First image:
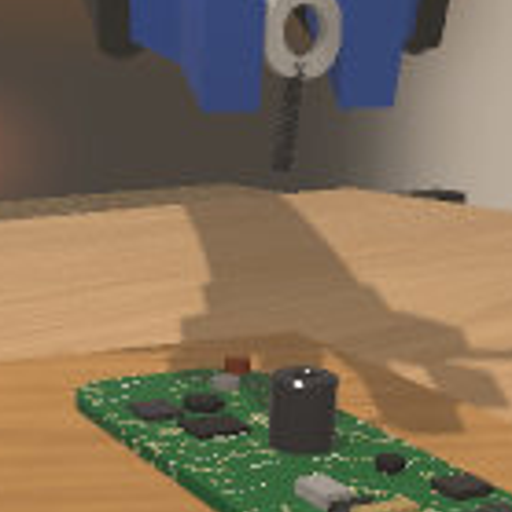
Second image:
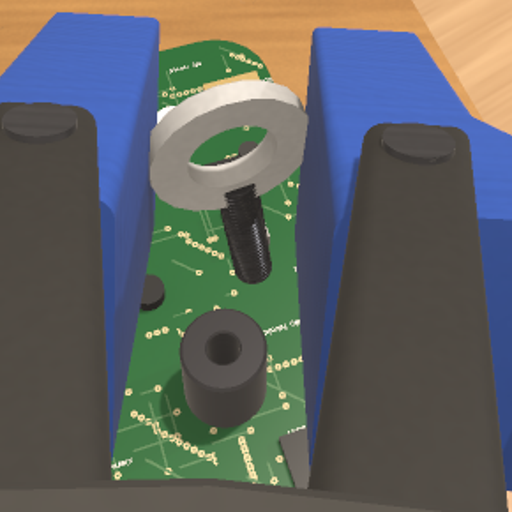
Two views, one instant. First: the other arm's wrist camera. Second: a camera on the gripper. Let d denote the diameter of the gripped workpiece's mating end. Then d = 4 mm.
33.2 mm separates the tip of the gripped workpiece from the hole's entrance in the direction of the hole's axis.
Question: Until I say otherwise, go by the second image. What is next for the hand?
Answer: Tilt the gripped workpiece's tail end 5.5° right, pivoting on its lower end. Move the gripped workpiece 3.7 mm left and 6.4 mm farther from the camera. Then push it straight in.
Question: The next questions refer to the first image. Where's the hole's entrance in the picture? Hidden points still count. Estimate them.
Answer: (304, 374)
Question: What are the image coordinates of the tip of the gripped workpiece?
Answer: (282, 169)
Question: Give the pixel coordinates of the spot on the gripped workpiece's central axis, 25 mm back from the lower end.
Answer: (304, 6)
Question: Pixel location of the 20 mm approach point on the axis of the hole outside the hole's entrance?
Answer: (311, 257)
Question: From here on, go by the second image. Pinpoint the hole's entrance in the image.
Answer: (223, 348)
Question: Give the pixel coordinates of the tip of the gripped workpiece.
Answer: (253, 267)
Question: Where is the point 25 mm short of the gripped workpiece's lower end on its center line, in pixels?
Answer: (223, 122)
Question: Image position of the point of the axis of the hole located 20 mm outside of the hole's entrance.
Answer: (219, 274)
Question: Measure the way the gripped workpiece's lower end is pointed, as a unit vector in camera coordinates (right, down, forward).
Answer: [0.09, 0.66, 0.75]
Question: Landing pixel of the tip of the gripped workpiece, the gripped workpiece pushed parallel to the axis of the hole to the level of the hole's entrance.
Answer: (253, 395)
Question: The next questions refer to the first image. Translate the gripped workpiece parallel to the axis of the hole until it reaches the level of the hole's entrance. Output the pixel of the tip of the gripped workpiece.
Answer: (273, 365)
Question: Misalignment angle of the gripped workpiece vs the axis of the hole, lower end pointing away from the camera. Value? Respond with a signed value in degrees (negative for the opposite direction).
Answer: -1.2
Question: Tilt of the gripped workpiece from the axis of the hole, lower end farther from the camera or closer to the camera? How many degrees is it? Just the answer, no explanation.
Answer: Closer, 1.2°
